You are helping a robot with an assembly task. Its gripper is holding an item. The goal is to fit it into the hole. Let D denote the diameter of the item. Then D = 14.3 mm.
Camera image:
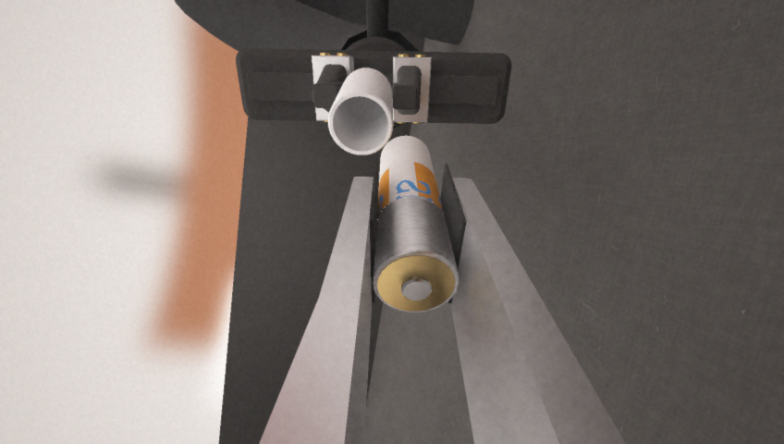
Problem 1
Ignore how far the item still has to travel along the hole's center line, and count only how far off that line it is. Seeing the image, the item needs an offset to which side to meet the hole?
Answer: The left
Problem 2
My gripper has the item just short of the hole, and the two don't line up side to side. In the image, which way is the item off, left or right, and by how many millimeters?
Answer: Right, 13 mm
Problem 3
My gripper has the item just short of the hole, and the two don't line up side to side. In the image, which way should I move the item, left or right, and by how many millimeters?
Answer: Left, 13 mm
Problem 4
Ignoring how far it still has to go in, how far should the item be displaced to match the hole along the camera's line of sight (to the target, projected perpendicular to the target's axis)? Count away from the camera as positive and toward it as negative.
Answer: -8 mm
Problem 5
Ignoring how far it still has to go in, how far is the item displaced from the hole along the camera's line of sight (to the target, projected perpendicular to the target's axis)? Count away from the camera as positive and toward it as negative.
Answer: +8 mm
